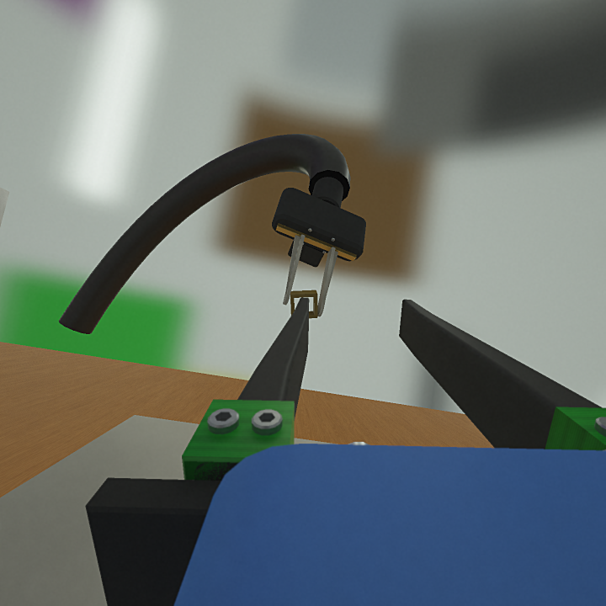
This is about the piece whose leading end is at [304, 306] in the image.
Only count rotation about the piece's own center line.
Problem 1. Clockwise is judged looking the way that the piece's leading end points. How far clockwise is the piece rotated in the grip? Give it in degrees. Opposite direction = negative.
24
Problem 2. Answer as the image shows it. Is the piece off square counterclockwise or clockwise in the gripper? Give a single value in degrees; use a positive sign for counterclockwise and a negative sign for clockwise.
24
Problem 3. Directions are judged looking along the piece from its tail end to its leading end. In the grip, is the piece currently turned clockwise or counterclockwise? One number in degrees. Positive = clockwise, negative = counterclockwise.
24
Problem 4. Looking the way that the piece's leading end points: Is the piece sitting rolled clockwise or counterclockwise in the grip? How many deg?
clockwise, 24 degrees
